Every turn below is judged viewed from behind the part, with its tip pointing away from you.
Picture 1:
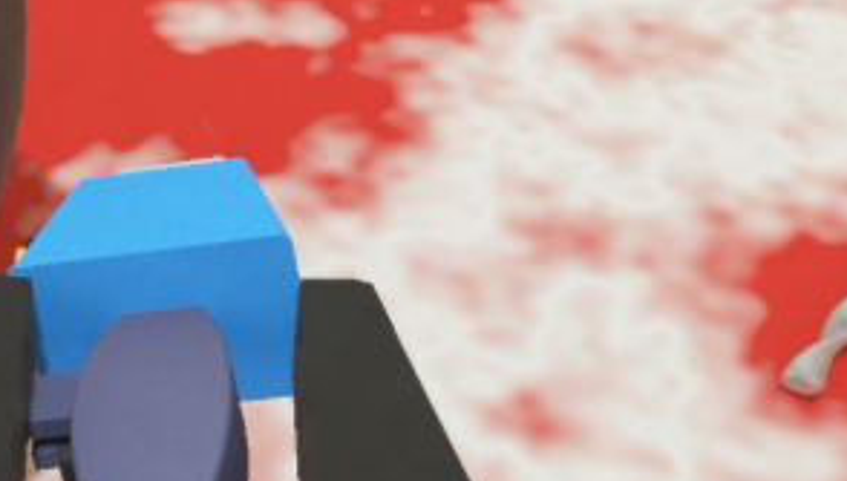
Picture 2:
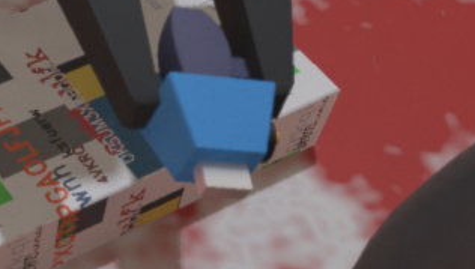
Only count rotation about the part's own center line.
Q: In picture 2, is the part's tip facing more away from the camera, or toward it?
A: toward

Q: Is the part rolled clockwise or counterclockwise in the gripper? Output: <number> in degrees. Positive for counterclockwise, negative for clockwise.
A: +11

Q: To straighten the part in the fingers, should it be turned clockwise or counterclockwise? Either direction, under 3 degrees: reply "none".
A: clockwise
